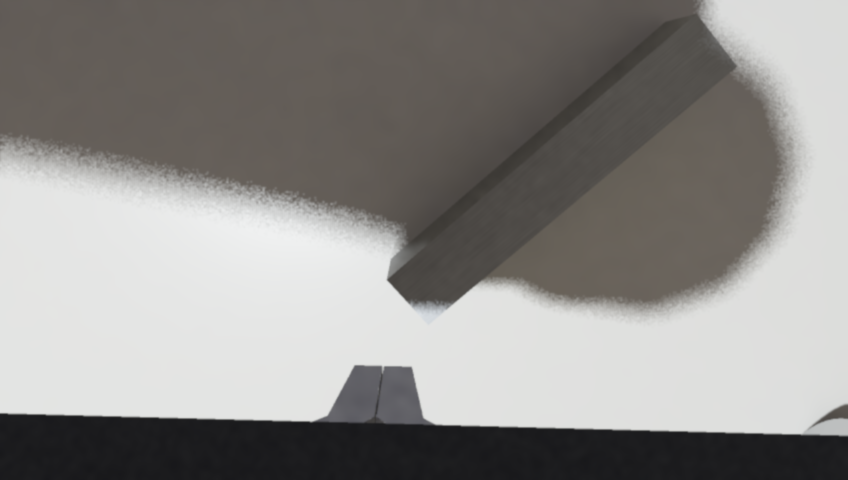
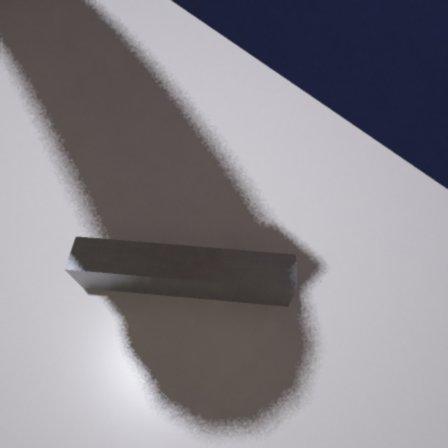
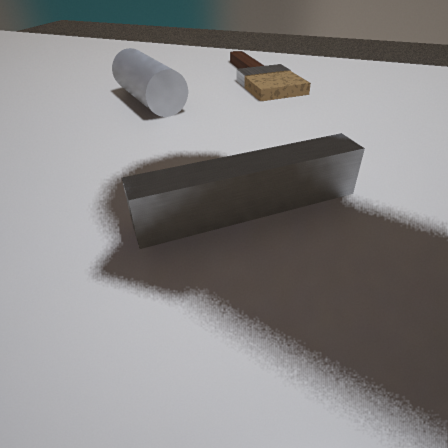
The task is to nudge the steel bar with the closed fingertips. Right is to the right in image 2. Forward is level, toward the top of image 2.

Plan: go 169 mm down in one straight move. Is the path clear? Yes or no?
No
